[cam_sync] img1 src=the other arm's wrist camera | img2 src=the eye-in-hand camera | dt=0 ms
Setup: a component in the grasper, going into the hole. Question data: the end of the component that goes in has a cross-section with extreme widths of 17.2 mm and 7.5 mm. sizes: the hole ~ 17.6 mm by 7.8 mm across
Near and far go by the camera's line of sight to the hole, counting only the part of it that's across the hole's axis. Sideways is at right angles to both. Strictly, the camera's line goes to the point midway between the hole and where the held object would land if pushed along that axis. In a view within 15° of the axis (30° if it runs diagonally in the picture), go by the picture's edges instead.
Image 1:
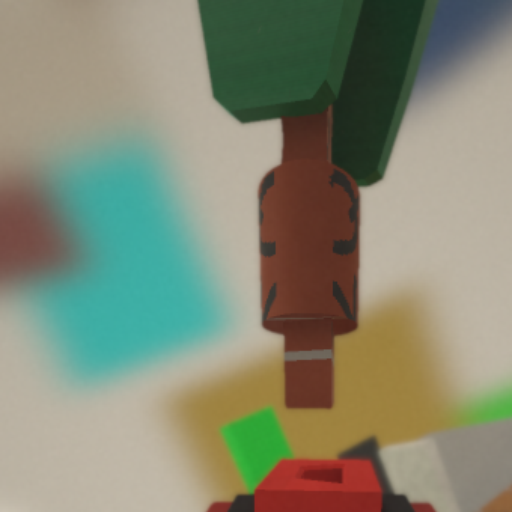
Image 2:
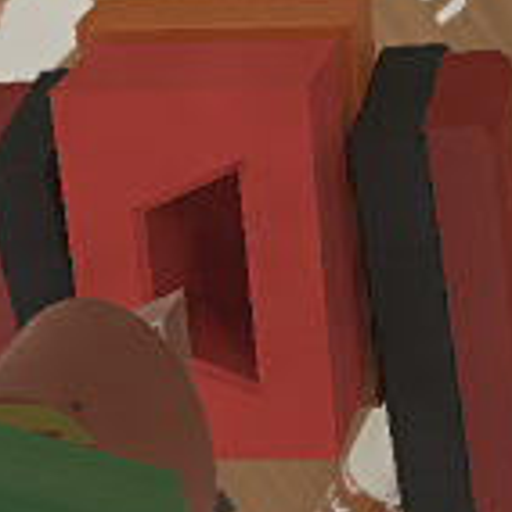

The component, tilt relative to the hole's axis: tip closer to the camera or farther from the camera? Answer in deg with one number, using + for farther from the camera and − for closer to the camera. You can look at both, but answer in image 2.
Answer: 1

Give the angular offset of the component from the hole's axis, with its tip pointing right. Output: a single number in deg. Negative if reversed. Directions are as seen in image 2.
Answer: 1

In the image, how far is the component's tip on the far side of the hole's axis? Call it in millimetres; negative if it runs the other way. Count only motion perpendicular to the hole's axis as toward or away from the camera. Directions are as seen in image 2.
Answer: 4.8

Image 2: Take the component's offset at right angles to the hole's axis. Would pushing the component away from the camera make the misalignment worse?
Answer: Yes

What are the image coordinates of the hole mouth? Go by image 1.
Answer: (322, 472)

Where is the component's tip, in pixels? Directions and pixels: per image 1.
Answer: (310, 408)

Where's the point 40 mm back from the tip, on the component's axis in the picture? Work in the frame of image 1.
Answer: (309, 140)

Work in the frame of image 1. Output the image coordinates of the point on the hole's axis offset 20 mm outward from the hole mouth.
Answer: (323, 361)

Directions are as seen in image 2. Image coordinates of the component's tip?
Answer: (148, 395)

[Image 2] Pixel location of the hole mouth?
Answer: (198, 282)

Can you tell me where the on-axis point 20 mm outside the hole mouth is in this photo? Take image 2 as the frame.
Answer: (141, 379)

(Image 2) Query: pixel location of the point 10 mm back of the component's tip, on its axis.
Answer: (115, 445)

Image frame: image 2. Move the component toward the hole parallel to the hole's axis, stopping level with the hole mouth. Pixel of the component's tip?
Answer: (181, 337)

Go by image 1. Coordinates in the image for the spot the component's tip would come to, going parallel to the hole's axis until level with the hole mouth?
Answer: (310, 476)

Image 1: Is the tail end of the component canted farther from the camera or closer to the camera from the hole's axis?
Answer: Farther
